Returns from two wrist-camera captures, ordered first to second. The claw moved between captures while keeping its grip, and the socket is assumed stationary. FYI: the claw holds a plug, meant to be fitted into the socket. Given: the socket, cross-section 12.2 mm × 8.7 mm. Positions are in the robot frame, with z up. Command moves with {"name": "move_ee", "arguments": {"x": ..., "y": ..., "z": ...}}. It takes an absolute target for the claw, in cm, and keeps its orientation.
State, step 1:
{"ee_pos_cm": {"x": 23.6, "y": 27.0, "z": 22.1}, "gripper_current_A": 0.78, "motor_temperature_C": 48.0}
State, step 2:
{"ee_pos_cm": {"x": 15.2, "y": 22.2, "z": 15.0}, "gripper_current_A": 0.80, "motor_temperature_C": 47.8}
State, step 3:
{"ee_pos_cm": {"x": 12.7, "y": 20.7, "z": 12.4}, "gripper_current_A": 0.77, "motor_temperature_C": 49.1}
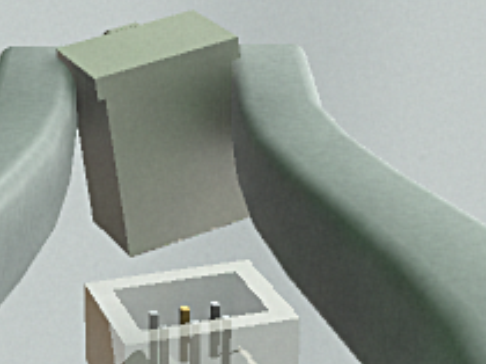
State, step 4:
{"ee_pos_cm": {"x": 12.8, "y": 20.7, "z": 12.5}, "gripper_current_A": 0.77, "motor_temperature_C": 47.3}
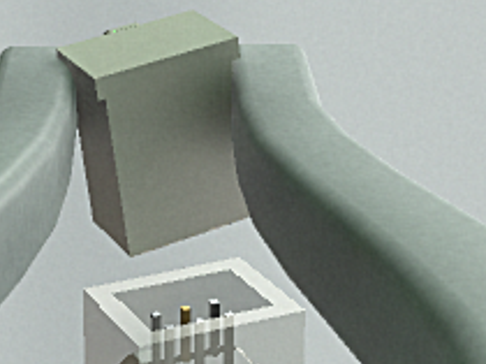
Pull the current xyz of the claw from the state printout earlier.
{"x": 12.8, "y": 20.7, "z": 12.5}
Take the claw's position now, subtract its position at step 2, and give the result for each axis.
{"x": -2.4, "y": -1.5, "z": -2.5}
